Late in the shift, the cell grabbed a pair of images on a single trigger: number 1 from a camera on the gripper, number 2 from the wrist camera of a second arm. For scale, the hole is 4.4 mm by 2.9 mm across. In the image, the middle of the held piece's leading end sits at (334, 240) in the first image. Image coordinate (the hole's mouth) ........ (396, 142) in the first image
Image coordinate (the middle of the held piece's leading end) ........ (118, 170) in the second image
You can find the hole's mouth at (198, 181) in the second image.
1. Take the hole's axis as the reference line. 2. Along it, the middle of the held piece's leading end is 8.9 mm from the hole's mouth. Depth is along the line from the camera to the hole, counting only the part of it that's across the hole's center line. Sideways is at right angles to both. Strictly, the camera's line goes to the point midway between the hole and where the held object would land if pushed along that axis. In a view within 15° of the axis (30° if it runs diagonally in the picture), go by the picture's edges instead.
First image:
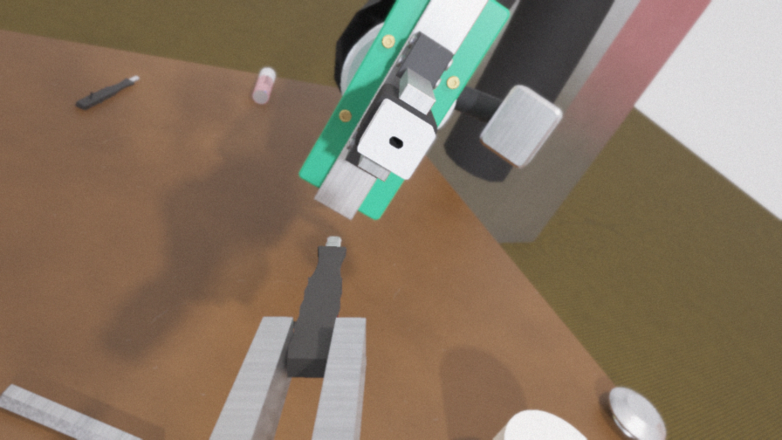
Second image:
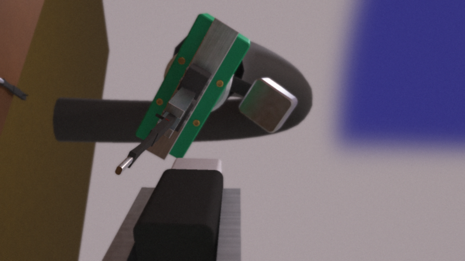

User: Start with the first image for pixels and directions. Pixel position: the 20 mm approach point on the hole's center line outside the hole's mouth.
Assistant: (396, 159)

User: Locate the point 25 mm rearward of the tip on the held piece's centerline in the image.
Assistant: (327, 271)

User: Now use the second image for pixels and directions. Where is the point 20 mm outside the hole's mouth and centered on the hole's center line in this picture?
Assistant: (206, 156)

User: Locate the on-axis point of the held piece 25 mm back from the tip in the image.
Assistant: (144, 145)

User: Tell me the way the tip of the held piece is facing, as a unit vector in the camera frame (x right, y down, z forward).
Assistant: [-0.14, 0.33, -0.93]

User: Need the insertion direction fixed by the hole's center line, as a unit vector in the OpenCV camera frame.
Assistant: [-0.05, 0.34, -0.94]

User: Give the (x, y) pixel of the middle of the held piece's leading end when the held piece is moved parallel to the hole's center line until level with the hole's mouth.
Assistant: (109, 182)

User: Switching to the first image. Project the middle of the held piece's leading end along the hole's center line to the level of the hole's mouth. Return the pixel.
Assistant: (337, 229)

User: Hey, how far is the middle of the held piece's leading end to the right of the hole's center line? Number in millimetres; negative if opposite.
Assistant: -12.3

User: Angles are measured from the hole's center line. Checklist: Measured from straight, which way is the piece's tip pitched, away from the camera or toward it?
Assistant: The tip is pitched 5° away from the camera.

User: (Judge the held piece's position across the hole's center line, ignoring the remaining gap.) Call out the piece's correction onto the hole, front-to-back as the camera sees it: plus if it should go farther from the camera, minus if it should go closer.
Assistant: -28.4 mm

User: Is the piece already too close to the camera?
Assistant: No

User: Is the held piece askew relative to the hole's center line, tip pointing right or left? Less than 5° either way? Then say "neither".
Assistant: neither

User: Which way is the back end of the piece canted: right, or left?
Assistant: It's canted right.

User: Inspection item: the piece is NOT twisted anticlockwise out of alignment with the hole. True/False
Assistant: False

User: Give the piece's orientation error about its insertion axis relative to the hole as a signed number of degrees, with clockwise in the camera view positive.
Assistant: -29°
